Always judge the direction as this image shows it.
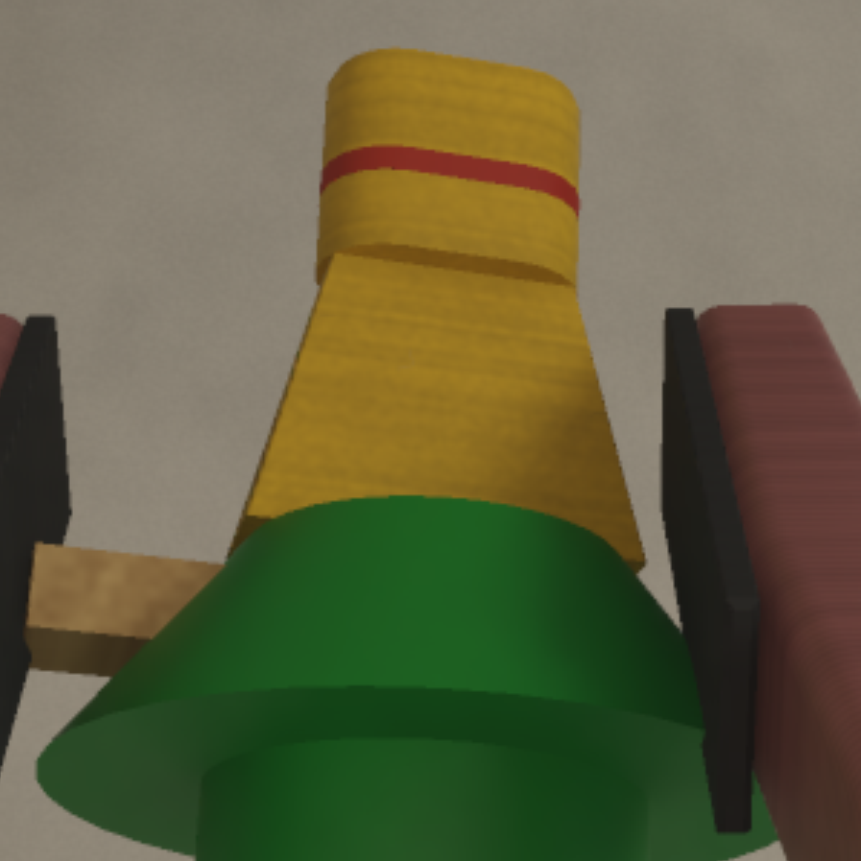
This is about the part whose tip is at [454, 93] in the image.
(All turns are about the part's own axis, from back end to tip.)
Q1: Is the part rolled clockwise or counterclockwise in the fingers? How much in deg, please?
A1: Clockwise, 13.7°
